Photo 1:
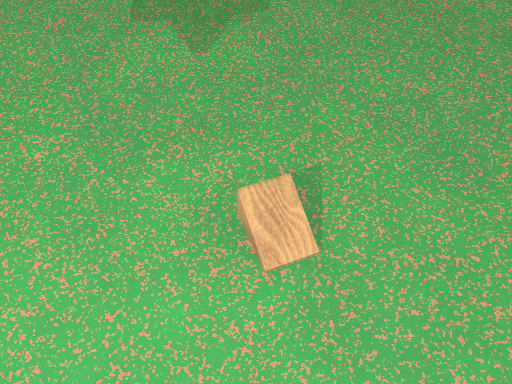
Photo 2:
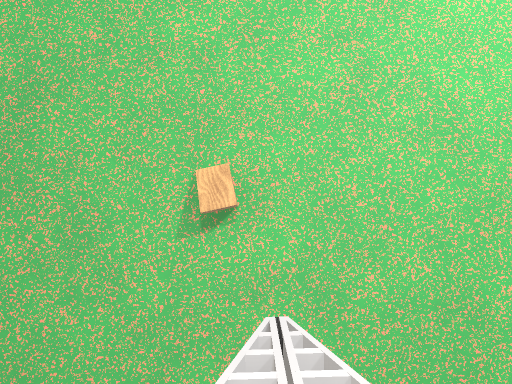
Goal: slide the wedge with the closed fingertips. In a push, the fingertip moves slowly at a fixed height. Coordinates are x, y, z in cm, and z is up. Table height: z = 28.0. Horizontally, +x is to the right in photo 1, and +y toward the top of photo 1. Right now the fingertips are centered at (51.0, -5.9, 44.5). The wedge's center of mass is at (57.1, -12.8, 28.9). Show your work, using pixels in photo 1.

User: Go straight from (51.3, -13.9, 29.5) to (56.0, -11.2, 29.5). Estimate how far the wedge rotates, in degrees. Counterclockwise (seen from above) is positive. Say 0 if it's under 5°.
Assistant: Center of mass: (273, 217)
Path: (181, 225) to (256, 191)
Looking along the push, its line passes 2.0 cm left of the center of mass.
Pushing on the left turns it clockwise.
Answer: -37
